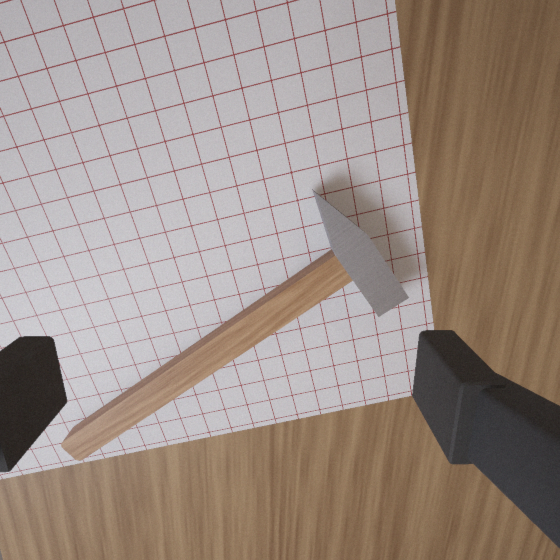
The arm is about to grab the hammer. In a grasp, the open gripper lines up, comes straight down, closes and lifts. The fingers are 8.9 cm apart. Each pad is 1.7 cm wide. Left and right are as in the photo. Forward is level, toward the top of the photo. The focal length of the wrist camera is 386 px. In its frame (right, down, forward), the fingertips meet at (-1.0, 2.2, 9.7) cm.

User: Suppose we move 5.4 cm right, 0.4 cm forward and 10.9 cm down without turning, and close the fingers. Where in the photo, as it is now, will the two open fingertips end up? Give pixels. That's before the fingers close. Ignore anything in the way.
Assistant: (275, 250) and (446, 248)

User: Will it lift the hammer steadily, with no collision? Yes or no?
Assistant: No

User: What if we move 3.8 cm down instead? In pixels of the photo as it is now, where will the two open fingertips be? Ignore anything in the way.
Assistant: (120, 310) and (377, 306)

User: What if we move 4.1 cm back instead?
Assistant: (88, 496) and (398, 491)

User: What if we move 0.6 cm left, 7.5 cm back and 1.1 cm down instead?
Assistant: (99, 545) and (360, 540)

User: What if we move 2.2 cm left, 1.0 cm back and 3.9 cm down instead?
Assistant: (61, 335) and (312, 331)

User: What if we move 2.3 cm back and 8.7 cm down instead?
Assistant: (165, 315) and (348, 312)

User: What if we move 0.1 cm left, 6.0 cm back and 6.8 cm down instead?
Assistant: (159, 404) and (349, 401)

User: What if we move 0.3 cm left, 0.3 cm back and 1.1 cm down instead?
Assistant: (74, 360) and (391, 355)
